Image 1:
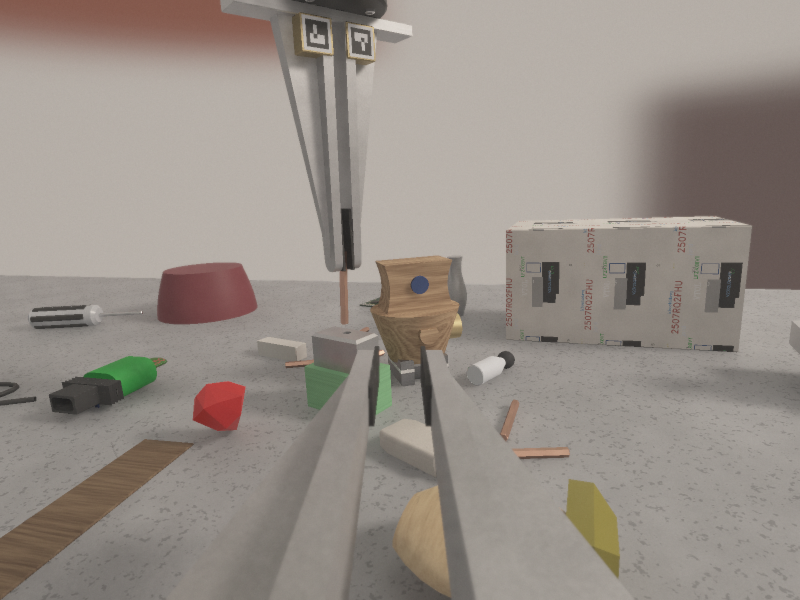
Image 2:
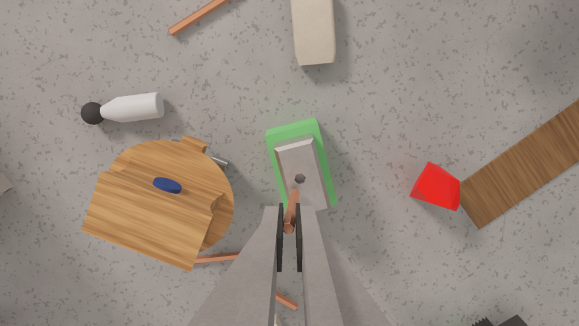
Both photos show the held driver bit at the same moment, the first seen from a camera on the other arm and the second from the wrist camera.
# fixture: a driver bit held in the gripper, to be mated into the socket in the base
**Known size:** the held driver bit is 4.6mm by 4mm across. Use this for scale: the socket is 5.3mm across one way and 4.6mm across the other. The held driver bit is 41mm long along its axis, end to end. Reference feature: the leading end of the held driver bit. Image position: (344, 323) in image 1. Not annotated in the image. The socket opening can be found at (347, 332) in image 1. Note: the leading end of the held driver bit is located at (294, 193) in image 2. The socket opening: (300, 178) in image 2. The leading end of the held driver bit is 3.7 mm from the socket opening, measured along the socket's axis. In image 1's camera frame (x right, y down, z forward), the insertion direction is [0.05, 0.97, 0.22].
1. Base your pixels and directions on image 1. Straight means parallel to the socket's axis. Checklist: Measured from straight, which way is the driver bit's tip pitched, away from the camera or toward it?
The tip is pitched 3° toward the camera.
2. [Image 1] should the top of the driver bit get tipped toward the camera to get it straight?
yes
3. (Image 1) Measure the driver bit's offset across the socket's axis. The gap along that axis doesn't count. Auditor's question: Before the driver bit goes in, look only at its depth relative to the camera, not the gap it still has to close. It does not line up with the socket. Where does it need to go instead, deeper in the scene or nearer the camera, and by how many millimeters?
Nearer the camera, 6.0 mm
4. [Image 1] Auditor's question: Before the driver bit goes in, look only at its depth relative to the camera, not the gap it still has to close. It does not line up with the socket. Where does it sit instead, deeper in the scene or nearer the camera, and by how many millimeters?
Deeper in the scene, 6.0 mm
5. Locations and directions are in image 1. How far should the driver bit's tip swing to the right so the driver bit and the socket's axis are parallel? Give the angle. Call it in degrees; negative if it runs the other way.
3
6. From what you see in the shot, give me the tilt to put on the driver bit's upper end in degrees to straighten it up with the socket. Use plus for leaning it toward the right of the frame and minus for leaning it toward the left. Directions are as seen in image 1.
-3°
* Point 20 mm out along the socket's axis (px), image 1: (344, 297)
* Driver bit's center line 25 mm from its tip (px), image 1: (343, 280)
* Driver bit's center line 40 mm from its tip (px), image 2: (288, 227)
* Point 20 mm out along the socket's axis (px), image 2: (301, 190)
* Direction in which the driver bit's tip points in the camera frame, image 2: [0.07, -0.22, 0.97]
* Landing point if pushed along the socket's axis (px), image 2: (294, 190)
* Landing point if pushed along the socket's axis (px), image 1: (345, 329)
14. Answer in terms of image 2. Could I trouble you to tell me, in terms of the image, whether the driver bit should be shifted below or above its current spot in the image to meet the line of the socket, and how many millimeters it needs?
Above, 5.6 mm
